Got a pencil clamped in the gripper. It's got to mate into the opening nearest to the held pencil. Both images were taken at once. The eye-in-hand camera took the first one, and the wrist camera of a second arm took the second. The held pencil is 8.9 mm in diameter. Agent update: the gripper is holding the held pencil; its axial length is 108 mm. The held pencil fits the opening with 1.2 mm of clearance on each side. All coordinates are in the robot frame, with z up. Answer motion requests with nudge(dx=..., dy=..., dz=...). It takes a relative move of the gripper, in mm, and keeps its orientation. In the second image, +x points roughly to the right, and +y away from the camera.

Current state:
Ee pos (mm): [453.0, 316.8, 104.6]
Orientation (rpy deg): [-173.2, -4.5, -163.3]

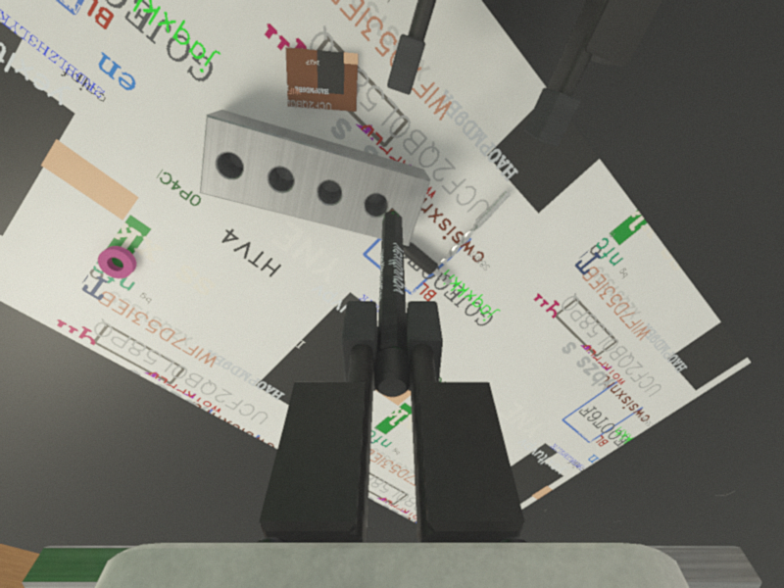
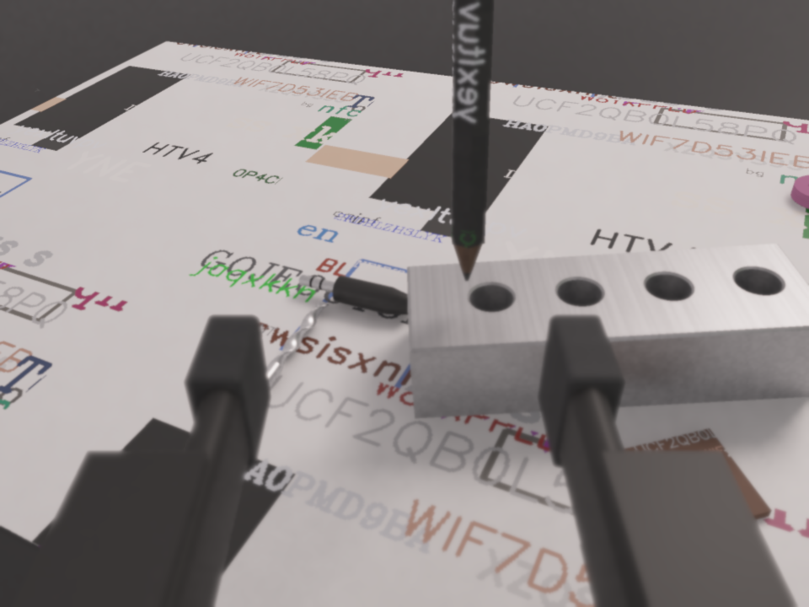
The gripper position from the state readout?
[453.0, 316.8, 104.6]

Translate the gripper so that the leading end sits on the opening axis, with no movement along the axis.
nudge(dx=6.4, dy=2.6, dz=0.0)

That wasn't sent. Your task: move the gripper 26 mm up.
nudge(dx=0.0, dy=0.0, dz=26.0)
